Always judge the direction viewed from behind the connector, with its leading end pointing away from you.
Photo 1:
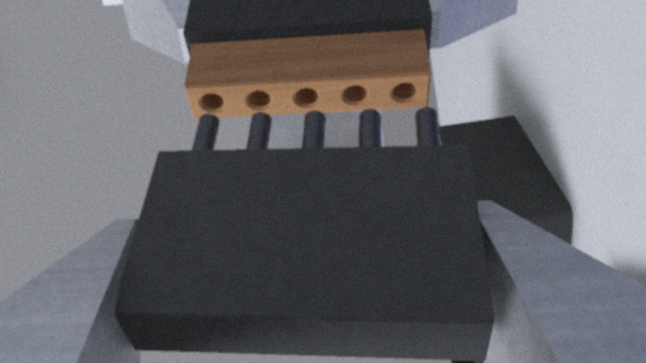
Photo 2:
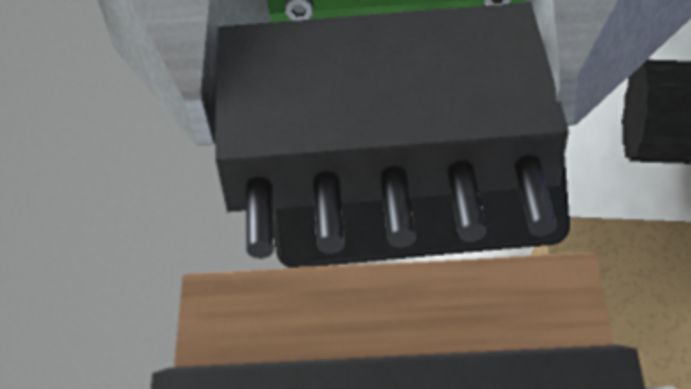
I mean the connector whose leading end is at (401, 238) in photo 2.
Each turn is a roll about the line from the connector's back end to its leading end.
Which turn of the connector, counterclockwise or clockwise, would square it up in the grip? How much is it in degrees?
clockwise, 4°

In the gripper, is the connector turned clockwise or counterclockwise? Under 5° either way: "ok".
ok
